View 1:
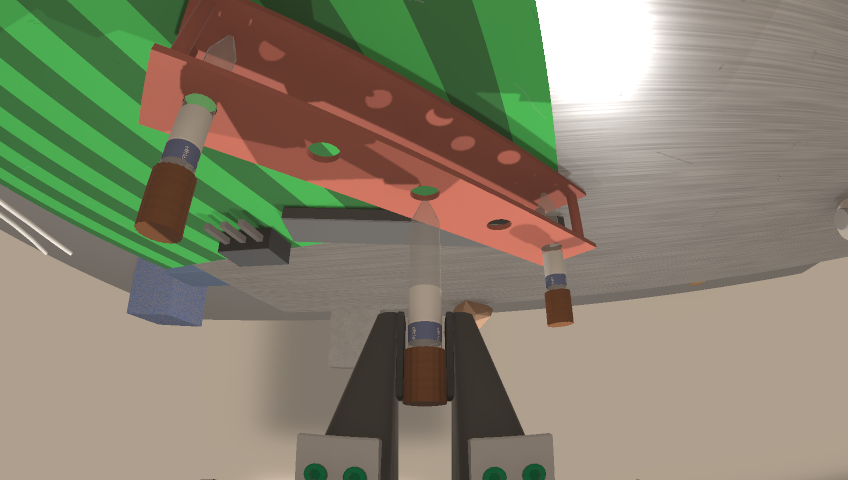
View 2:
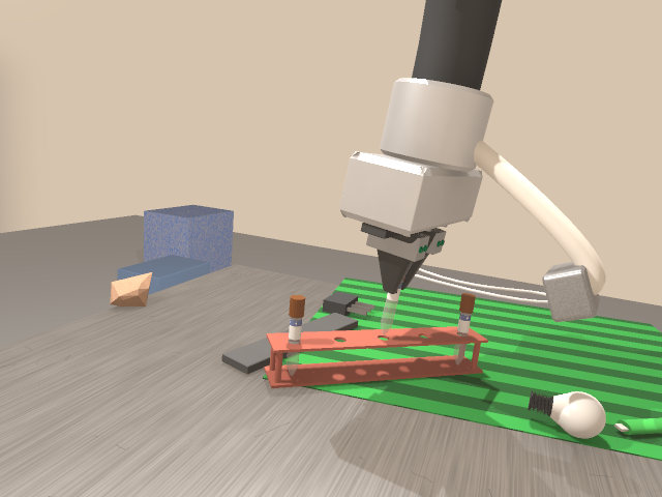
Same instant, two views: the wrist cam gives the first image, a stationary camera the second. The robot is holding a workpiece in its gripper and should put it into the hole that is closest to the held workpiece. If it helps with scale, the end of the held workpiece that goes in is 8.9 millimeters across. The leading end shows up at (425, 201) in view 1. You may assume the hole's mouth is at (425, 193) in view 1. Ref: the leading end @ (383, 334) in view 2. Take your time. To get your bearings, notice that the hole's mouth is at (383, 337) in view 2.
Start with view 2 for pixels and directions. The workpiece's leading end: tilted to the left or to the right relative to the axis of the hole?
Left
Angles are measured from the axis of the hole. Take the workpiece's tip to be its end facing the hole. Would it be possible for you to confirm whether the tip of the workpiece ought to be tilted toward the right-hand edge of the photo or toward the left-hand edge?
It ought to be tilted toward the right-hand edge.
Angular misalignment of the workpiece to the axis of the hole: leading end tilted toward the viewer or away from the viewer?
Away
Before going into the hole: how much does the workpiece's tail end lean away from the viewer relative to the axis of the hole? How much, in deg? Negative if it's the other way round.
-2.2
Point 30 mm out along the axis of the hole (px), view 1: (425, 284)
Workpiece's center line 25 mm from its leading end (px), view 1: (425, 273)
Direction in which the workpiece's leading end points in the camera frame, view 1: [0.00, -0.86, 0.50]
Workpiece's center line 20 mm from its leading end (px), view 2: (389, 311)
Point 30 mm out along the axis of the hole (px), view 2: (387, 301)
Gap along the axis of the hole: 2.8 mm
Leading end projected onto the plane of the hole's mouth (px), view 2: (383, 337)
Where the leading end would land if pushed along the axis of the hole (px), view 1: (425, 193)
